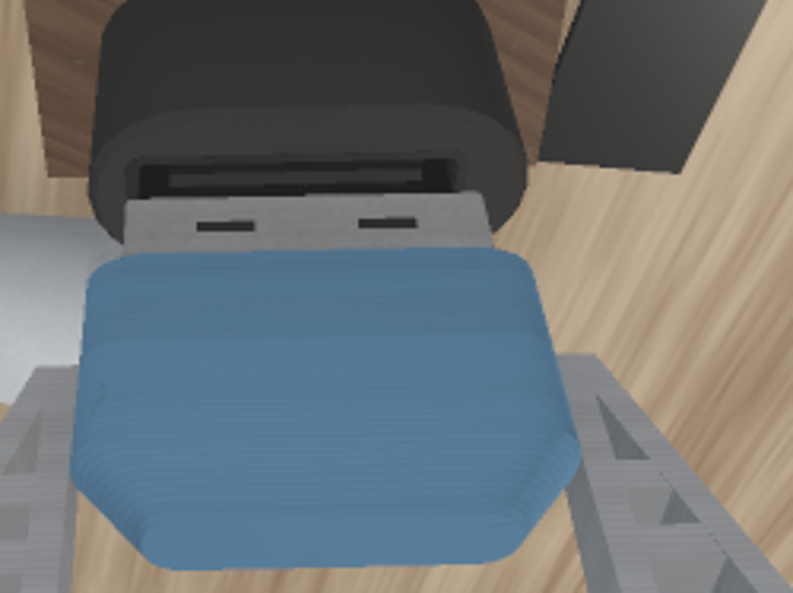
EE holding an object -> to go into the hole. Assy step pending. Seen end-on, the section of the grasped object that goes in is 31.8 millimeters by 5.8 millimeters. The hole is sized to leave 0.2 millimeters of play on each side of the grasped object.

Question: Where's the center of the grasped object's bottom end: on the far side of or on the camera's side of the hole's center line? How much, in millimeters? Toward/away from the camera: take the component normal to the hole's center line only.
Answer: camera's side, 7.1 mm
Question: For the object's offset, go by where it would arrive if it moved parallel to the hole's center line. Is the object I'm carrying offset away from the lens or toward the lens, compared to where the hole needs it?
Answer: It's offset toward the lens.
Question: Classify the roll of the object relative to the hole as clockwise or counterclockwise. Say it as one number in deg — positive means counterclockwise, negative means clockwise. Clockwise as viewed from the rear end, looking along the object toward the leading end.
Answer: 0
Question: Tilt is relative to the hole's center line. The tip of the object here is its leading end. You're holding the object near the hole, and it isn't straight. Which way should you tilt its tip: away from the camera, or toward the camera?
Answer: toward
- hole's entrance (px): (296, 183)
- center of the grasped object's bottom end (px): (303, 216)
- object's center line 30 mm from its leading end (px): (330, 522)
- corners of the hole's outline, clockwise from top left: (134, 165), (459, 158), (453, 201), (137, 208)
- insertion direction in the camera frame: [-0.02, -0.61, 0.79]
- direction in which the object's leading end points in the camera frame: [-0.02, -0.59, 0.81]
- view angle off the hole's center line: 46°
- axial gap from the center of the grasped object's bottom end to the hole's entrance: 11.0 mm
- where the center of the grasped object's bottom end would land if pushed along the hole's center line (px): (296, 132)
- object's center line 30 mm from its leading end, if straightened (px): (330, 528)
